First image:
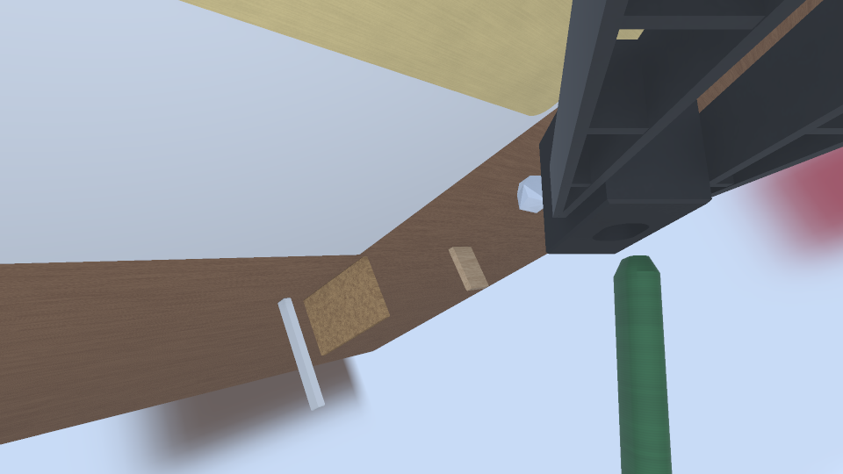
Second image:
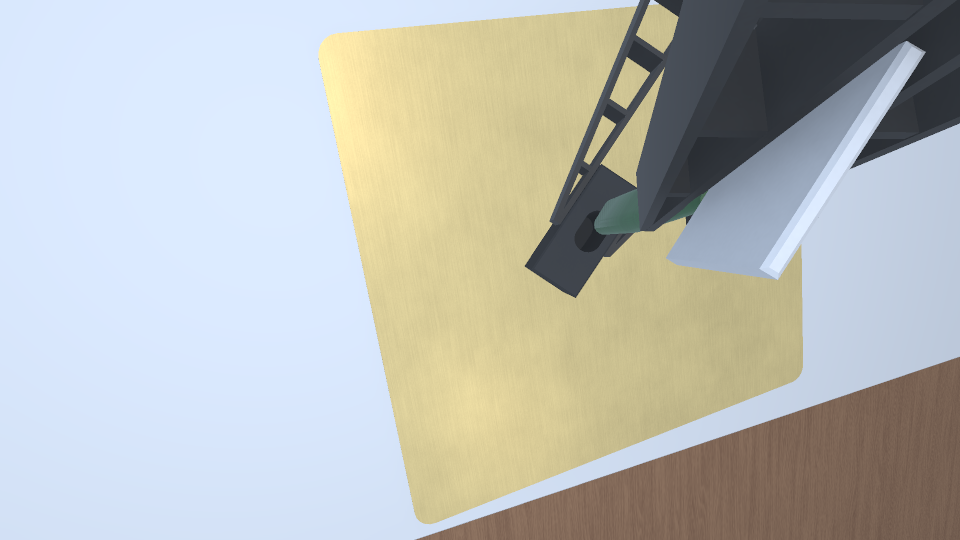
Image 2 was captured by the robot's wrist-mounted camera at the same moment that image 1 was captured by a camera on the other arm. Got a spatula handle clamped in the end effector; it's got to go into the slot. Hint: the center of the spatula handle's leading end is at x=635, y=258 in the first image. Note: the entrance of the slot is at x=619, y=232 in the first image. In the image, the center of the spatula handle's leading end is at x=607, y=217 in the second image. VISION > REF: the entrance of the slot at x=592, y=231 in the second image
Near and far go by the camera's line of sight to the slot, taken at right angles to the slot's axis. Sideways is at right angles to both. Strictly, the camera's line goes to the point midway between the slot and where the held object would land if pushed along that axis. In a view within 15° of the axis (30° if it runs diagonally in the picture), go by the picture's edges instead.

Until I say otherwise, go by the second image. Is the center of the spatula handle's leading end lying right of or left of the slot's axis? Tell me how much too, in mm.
Right, 3.9 mm

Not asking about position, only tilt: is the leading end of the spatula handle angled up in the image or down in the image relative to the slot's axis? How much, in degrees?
Up, 1°

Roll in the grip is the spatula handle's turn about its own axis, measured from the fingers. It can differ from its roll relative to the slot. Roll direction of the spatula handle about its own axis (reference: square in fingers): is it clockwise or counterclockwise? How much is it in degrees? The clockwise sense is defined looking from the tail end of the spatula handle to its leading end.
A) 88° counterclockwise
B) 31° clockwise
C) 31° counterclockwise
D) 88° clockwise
B

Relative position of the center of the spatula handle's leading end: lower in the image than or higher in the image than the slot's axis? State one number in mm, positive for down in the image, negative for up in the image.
-5.3
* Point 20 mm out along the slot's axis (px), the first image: x=627, y=312
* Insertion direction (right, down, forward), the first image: [0.00, -0.97, 0.24]
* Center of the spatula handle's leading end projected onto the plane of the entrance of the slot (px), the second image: x=602, y=218
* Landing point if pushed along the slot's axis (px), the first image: x=631, y=225

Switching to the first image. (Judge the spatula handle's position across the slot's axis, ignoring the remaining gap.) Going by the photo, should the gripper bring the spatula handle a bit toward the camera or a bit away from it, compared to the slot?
A bit away from the camera, 5.9 mm.
